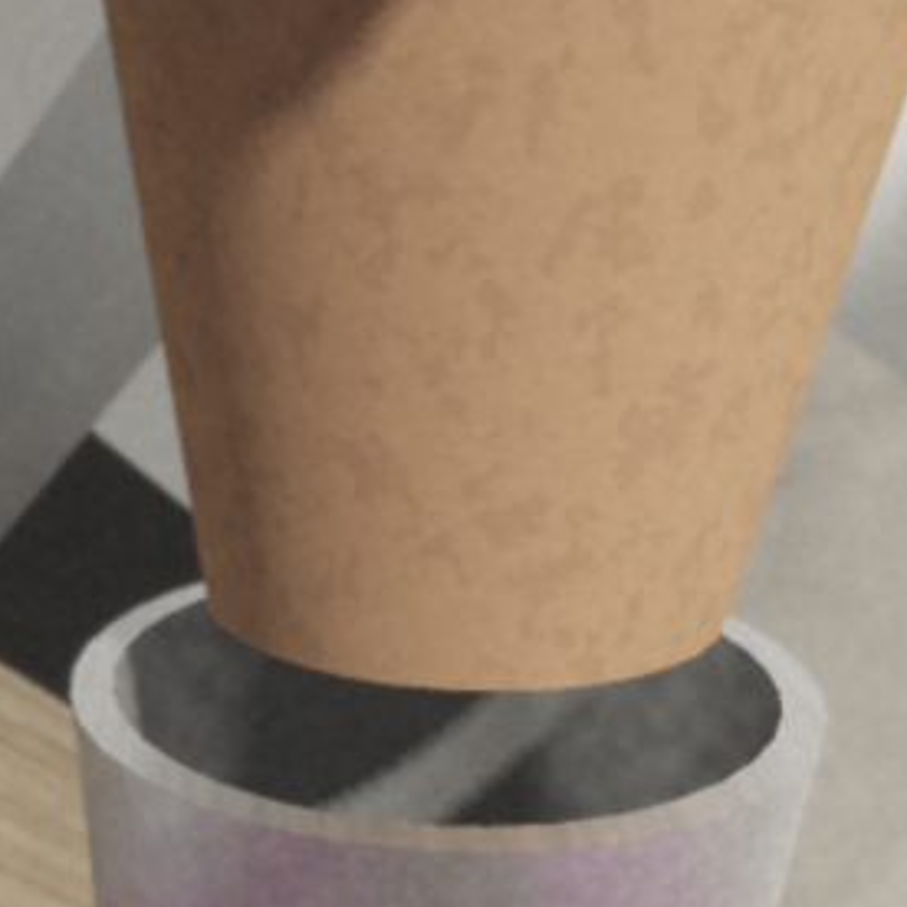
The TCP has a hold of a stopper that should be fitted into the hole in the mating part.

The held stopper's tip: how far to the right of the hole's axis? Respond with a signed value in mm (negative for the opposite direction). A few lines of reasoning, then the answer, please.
Tip at (461, 595), hole at (441, 669)
Gap along the axis ≈ 2.7 mm
Pushed straight in, it lands at (457, 653)
Its miss has a component of 14.5 px right
Scale that way ≈ 21.7 px/mm
Offset = 14.5 / 21.7 = 0.7 mm
Answer: 0.7
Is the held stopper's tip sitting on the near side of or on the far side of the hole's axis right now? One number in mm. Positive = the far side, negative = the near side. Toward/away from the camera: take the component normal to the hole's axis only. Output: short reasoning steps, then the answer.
Tip at (461, 595), hole at (441, 669)
Gap along the axis ≈ 2.7 mm
Pushed straight in, it lands at (457, 653)
Its miss has a component of 16.8 px to the far side
Scale that way ≈ 8.08 px/mm
Offset = 16.8 / 8.08 = 2.1 mm
Answer: 2.1
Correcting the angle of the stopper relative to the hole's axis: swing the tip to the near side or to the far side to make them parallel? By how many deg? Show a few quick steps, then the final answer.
If it were straight, the stopper would be seen about 72° from end-on
It's seen about 73° from end-on
Its back end leans 73 - 72 = 1° to the far side, so its tip points to the near side
Answer: far side, 1°
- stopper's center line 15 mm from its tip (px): (491, 204)
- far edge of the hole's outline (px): (450, 567)
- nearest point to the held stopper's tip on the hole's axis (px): (445, 610)
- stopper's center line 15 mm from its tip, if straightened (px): (493, 205)
